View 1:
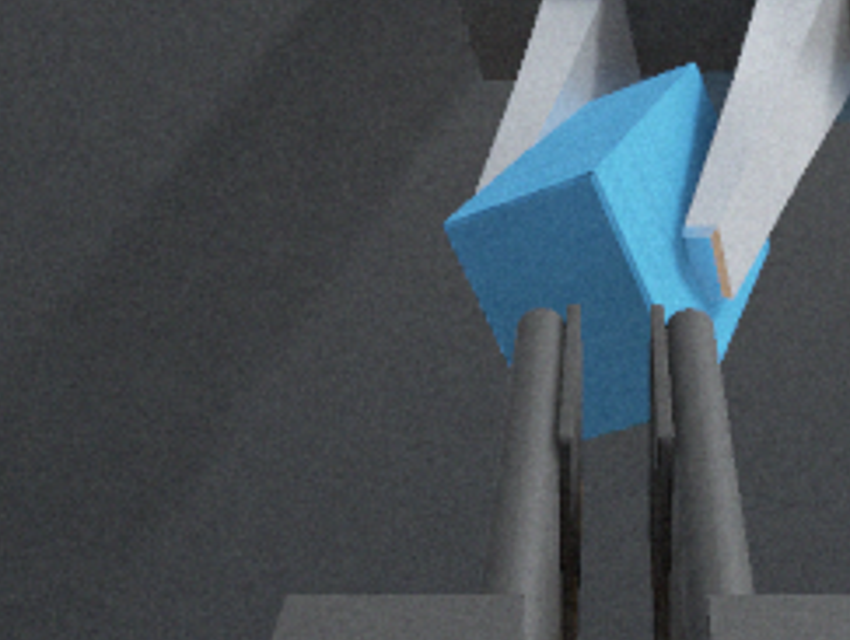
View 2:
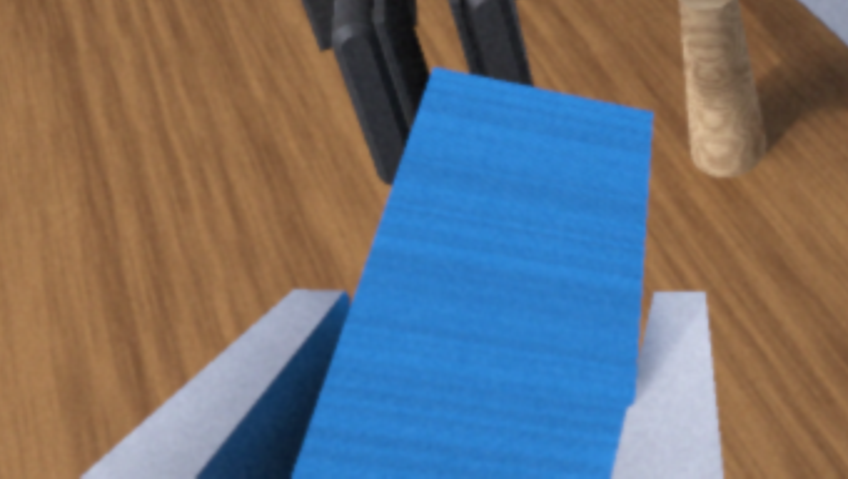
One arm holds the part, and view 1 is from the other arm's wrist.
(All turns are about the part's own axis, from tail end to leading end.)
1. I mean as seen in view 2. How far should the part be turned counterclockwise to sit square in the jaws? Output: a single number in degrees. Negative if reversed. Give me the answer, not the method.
17

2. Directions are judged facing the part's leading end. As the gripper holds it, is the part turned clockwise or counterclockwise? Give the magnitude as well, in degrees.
Counterclockwise, 17 degrees

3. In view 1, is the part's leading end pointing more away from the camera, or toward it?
Toward

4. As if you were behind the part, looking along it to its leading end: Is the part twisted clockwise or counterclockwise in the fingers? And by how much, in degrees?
Clockwise, 17 degrees
